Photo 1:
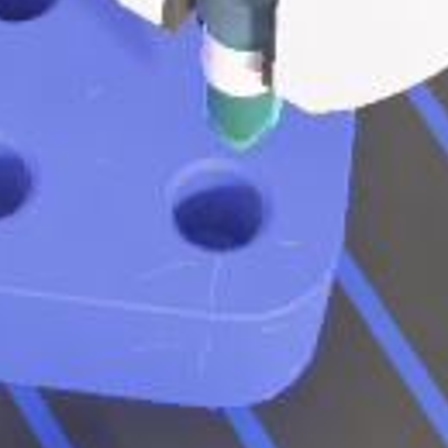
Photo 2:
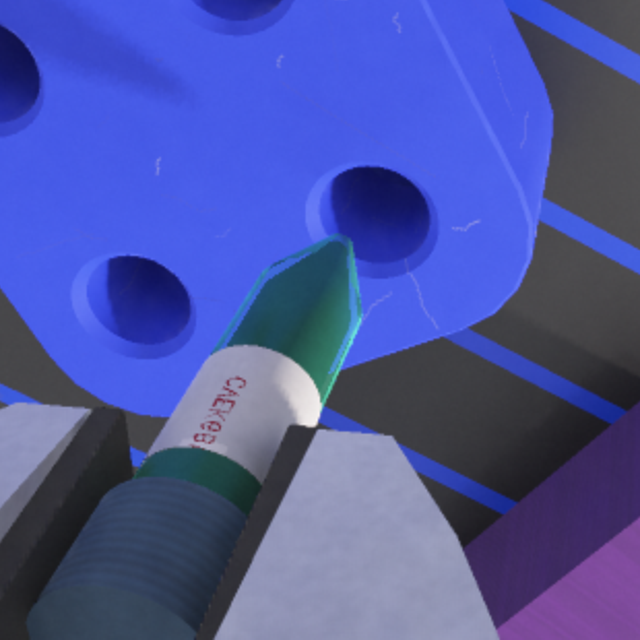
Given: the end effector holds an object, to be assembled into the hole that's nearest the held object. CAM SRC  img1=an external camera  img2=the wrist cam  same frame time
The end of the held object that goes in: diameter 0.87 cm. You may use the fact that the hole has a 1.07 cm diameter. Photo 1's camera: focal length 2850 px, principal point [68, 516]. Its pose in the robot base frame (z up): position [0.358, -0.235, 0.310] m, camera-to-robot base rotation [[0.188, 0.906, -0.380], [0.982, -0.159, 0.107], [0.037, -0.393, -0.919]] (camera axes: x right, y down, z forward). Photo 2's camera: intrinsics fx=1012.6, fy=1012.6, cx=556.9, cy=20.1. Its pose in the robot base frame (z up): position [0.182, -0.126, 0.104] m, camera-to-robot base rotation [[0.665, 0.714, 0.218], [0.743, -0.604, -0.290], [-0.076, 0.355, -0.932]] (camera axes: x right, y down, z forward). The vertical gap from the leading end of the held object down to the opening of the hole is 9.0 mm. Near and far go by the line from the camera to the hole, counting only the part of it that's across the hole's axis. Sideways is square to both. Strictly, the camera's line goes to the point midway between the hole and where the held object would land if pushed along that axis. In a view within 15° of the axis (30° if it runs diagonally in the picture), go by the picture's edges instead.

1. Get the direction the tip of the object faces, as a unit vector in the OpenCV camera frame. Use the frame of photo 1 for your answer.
[0.03, 0.38, 0.92]

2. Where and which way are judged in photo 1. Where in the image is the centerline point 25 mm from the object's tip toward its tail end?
[245, 22]

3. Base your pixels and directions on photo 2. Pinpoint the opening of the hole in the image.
[371, 221]

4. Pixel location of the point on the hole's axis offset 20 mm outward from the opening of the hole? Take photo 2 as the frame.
[306, 364]

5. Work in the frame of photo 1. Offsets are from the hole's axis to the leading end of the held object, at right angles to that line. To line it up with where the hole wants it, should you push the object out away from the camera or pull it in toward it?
Pull in

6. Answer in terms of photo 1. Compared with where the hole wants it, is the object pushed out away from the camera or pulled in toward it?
Pushed out

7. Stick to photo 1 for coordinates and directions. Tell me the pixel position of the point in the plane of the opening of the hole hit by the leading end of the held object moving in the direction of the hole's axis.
[231, 182]

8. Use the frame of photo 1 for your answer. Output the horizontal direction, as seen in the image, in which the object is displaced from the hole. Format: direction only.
right

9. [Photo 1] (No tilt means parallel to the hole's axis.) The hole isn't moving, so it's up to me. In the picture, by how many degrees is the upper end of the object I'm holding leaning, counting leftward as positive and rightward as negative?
3.5°

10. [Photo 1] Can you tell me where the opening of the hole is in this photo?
[218, 205]

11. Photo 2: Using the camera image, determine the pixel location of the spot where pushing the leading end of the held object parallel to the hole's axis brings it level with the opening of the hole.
[366, 189]

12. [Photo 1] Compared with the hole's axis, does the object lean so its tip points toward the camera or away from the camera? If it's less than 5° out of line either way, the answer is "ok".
ok

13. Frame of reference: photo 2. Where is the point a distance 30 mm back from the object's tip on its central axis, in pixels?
[174, 555]

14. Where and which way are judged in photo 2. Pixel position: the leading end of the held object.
[339, 244]

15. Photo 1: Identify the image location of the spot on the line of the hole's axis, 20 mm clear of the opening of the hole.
[234, 114]

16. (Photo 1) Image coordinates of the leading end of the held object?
[238, 142]

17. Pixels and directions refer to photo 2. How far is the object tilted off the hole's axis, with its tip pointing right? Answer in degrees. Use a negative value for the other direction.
1.3

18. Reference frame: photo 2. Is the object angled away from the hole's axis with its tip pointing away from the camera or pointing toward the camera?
toward
